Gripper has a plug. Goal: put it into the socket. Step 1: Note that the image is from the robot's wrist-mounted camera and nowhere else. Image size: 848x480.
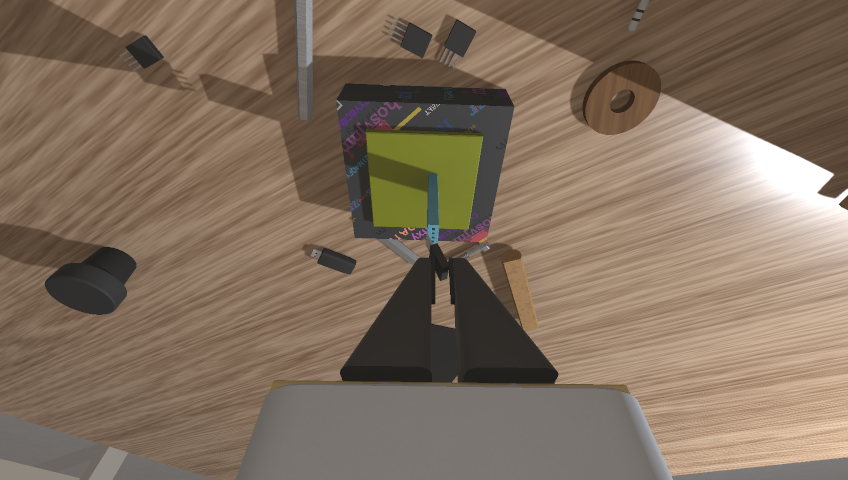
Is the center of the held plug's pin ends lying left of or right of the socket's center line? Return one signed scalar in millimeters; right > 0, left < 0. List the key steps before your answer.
Tip at (426, 238), socket at (432, 235)
Gap along the axis ≈ 3.5 mm
Pushed straight in, it lands at (426, 233)
Its miss has a component of 6.5 px left
Scale that way ≈ 2.12 px/mm
Offset = 6.5 / 2.12 = 3.1 mm
Final answer: -3.1

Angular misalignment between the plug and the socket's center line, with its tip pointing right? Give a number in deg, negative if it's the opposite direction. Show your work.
Tip at (426, 238)
20 mm back along its center line: (444, 273)
If it were straight, that would be at (425, 270)
The difference has a component of 19.1 px right
At about 2.34 px/mm, that's 19.1 / 2.34 = 8.2 mm
Its tail end leans asin(8.2 / 20) = 24° that way, so its tip points left
Final answer: -24

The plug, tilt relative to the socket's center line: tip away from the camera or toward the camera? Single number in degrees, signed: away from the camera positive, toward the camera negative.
-14

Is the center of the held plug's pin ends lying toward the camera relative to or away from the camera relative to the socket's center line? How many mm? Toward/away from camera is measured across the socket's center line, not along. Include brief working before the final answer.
Tip at (426, 238), socket at (432, 235)
Gap along the axis ≈ 3.5 mm
Pushed straight in, it lands at (426, 233)
Its miss has a component of 1.5 px toward the camera
Scale that way ≈ 1.61 px/mm
Offset = 1.5 / 1.61 = 0.9 mm
Final answer: Toward, 0.9 mm
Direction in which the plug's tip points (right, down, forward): [-0.39, -0.76, 0.52]
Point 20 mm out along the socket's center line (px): (433, 265)
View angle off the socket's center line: 40°
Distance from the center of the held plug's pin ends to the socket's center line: 3.2 mm
